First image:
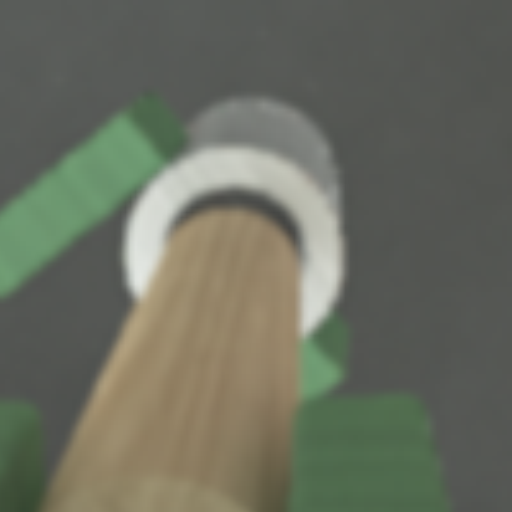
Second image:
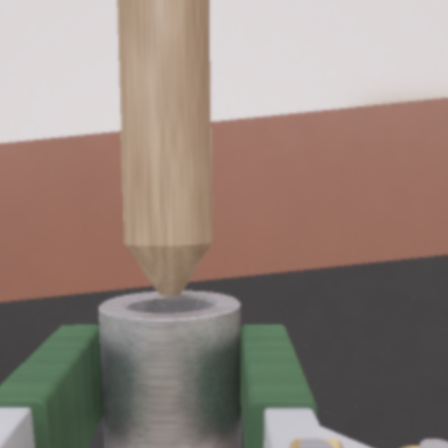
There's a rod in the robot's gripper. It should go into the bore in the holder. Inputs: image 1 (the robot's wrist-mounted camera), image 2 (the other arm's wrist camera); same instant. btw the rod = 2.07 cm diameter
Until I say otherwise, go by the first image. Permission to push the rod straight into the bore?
Yes. It's lined up and straight, so guide it straight in.
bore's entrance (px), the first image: (234, 256)
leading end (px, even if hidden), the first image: (233, 259)
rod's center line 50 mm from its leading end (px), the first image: (209, 361)
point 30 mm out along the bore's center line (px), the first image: (221, 309)
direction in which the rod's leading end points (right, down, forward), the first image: [0.04, -0.19, 0.98]
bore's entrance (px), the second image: (170, 302)
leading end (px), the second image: (170, 294)
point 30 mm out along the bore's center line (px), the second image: (167, 175)
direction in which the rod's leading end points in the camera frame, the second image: [0.02, 0.99, 0.10]
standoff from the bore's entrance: 2.0 mm
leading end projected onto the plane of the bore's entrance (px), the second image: (170, 302)
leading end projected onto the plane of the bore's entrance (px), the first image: (234, 256)

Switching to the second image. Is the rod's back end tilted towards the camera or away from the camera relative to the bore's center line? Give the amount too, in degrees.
0°
